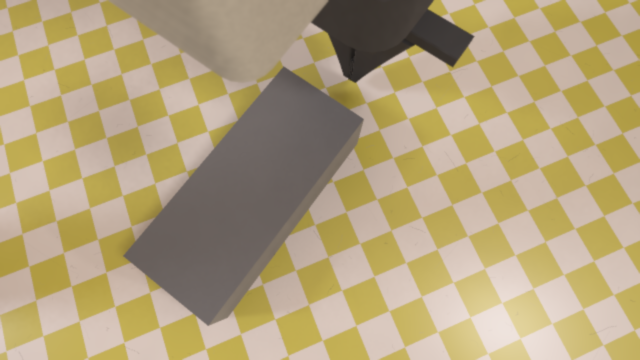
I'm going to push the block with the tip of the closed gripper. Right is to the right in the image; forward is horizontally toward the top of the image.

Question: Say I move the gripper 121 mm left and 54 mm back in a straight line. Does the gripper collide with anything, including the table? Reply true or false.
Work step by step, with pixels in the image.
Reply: Path of the gripper's tip: (352, 75) to (131, 164)
Height above the table: 12 mm to 12 mm
After 30 mm, a finger hits the block at (318, 90).
Answer: true
